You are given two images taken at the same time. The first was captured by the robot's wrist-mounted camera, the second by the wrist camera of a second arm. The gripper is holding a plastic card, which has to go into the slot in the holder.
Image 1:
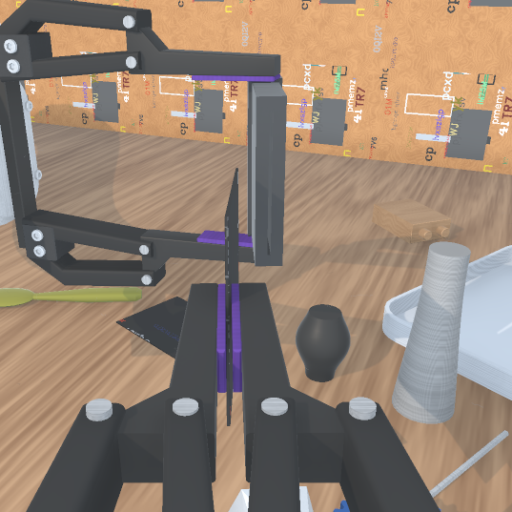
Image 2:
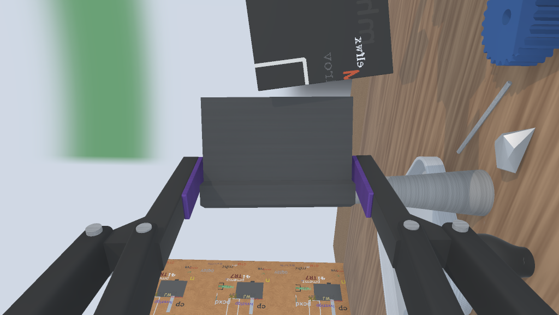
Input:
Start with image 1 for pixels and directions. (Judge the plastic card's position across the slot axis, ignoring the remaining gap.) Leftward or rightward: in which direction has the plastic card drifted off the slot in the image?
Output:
Leftward
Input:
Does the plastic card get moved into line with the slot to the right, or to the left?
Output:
right
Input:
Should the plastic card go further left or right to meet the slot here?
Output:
right
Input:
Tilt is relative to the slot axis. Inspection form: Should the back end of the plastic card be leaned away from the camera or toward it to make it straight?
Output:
The back end should be leaned 7° away from the camera.
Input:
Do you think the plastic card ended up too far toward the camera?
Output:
No
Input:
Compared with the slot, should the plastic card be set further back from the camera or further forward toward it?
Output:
Further forward
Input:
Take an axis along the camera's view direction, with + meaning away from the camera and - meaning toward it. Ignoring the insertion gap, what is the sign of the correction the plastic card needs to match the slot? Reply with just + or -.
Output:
-
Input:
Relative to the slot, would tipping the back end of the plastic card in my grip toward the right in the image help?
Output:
Yes
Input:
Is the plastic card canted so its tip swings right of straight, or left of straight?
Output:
Right
